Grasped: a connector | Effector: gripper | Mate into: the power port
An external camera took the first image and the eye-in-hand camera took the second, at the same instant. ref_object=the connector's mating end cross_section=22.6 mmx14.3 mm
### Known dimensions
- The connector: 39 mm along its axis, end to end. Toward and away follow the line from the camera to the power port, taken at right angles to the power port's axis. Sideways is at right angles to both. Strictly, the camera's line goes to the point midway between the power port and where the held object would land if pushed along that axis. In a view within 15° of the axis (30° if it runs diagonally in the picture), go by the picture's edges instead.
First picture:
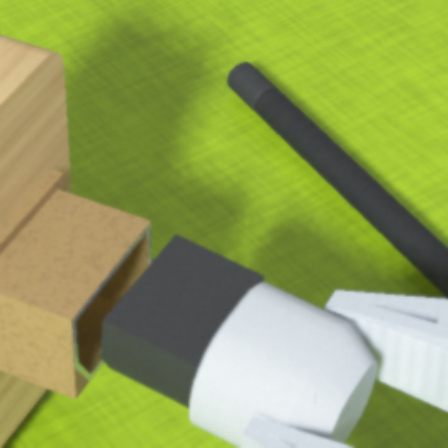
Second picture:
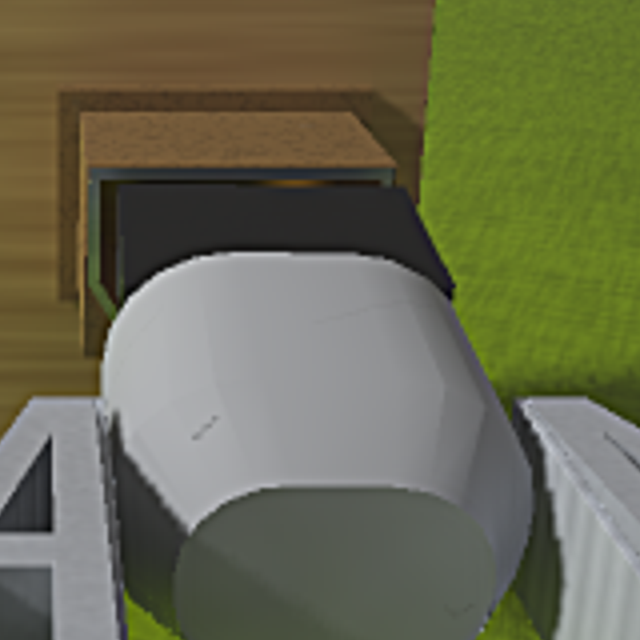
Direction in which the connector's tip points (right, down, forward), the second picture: [0.03, -0.39, 0.92]
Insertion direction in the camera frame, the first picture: [-0.90, -0.25, 0.37]
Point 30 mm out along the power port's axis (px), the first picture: (281, 369)
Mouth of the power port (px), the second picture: (237, 263)
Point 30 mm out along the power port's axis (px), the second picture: (302, 431)
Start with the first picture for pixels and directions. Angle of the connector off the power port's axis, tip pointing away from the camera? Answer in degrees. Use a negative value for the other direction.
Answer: -4
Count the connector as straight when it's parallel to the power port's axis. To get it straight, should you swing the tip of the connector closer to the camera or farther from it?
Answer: farther
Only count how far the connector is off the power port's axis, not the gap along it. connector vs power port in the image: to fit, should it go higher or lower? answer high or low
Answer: low
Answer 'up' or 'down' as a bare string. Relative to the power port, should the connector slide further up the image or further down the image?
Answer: down
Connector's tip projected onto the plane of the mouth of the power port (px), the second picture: (249, 248)
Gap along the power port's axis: 3.7 mm
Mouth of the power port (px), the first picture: (114, 308)
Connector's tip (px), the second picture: (255, 264)
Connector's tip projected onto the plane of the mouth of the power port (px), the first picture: (116, 299)
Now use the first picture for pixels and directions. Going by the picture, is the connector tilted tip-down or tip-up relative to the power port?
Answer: tip-up
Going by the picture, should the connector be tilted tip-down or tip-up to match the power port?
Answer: tip-down
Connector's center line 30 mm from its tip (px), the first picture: (300, 387)
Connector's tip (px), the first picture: (136, 306)
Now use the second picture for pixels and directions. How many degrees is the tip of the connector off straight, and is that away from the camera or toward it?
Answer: 6°, toward the camera
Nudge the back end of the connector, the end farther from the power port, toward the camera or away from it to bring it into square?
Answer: Toward the camera
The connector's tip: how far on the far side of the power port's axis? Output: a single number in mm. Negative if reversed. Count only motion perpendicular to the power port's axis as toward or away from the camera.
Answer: -0.9
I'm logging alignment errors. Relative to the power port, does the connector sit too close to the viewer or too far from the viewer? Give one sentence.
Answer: It sits too close to the viewer.
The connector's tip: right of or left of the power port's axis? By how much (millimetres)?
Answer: Right, 1.4 mm
